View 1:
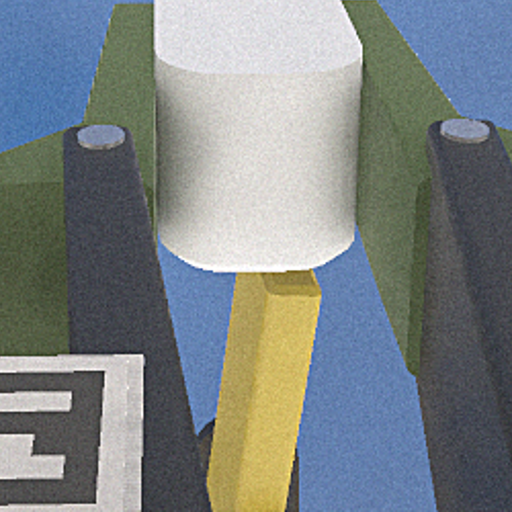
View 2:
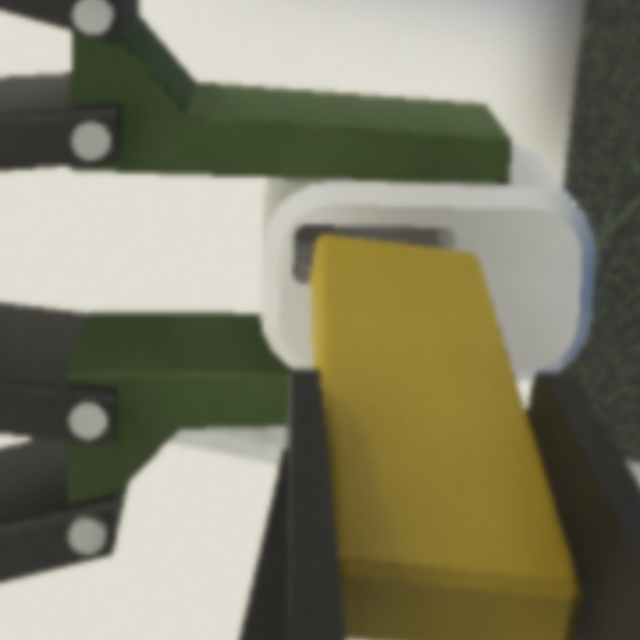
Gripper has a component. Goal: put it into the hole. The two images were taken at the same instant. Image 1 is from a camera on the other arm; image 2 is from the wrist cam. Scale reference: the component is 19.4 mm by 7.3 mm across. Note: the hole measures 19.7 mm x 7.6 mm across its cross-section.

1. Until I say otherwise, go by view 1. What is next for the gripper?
Swing the component's back end 7° to the right, pivoting on its tip. Roll it 6° anticlockwise, as seen from its back end. Shift the component 0.002 m nearer to the camera. Then push it straight in.
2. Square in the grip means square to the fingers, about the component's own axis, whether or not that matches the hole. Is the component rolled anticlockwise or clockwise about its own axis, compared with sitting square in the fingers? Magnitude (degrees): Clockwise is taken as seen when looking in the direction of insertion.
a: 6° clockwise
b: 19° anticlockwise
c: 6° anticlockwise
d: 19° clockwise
a
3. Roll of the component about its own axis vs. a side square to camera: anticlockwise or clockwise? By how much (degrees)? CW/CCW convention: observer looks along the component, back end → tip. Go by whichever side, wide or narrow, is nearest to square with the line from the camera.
16° clockwise
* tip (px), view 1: (281, 250)
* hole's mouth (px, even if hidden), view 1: (283, 224)
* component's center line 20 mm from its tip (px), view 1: (262, 376)
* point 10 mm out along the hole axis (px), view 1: (282, 290)
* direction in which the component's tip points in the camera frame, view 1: [0.11, -0.94, -0.32]
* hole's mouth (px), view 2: (374, 256)
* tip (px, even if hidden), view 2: (394, 268)
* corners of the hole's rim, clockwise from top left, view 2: (293, 223), (456, 227), (454, 288), (291, 284)
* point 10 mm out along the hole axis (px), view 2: (380, 283)
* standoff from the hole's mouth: 0.005 m
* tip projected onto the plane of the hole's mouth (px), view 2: (390, 255)
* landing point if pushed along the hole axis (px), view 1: (282, 217)
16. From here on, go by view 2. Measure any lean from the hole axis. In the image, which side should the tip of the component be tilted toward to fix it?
Left
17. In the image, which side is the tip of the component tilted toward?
Right
